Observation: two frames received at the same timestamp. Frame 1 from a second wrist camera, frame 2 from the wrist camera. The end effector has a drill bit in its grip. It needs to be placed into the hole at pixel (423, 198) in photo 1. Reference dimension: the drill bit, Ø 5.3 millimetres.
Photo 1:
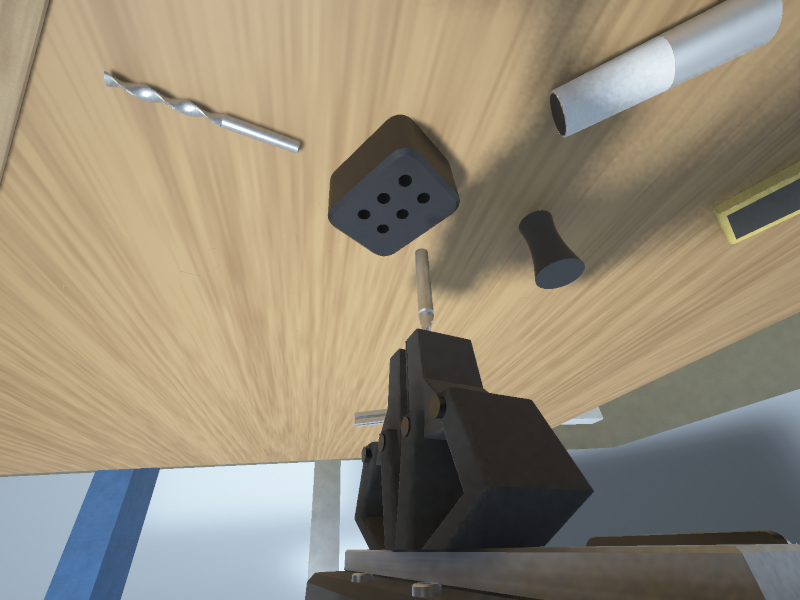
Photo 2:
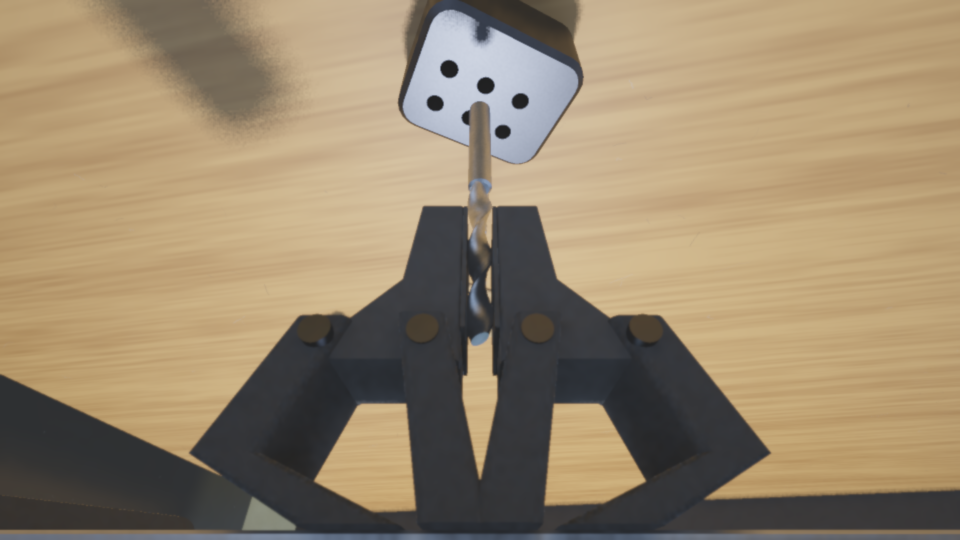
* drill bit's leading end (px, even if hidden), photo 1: [421, 252]
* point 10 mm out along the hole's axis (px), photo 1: [426, 214]
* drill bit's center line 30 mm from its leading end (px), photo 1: [426, 314]
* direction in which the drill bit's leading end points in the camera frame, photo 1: [-0.02, -0.80, 0.60]
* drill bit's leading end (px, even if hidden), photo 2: [479, 108]
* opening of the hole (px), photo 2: [449, 69]
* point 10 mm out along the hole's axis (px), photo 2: [447, 86]
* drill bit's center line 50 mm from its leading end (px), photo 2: [479, 264]
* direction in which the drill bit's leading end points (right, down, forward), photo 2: [0.00, -0.81, 0.59]
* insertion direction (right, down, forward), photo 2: [0.01, -0.76, 0.65]
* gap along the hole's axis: 22 mm
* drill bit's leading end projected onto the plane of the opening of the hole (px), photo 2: [480, 68]
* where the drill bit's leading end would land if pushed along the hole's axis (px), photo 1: [414, 214]

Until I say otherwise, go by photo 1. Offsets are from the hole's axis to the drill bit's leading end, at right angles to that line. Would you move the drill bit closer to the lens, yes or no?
Yes

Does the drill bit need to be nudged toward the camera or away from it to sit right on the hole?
Toward it

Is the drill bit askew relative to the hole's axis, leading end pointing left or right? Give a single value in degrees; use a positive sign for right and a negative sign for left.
3

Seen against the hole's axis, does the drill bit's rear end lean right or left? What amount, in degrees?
left, 3°

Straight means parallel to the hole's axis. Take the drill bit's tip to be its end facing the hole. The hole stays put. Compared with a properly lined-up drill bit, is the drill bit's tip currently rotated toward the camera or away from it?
The tip is rotated 2° away from the camera.

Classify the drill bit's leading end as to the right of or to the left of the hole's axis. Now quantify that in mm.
left, 5 mm

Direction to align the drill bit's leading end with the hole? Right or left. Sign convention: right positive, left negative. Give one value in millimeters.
5

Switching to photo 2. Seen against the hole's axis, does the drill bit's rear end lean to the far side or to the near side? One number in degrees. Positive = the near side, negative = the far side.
-4

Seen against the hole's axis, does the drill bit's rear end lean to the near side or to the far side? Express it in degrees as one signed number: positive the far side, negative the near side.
4
